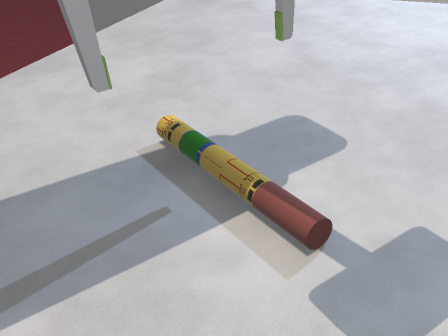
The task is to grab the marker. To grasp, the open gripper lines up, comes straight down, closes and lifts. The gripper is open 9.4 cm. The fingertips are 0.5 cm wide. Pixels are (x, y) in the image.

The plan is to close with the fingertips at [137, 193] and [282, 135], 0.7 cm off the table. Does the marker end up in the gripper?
Yes
